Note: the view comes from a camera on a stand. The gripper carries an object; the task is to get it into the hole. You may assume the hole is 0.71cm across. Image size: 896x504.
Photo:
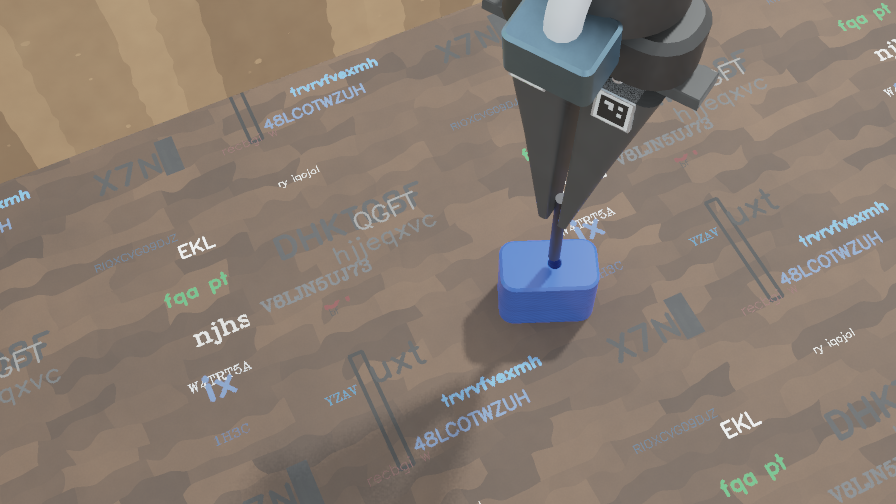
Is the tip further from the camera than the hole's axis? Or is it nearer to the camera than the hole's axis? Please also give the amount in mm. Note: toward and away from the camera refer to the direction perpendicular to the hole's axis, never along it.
nearer, 0.7 mm

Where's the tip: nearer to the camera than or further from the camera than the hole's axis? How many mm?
nearer, 0.7 mm

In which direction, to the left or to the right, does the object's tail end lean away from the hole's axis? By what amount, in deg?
0°
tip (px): (554, 255)
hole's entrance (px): (554, 262)
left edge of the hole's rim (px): (547, 261)
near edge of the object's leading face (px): (553, 261)
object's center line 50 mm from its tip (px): (560, 207)
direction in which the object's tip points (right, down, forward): [0.02, 0.47, 0.88]
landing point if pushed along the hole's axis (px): (553, 263)
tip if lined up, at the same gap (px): (555, 255)
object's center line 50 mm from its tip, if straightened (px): (560, 207)
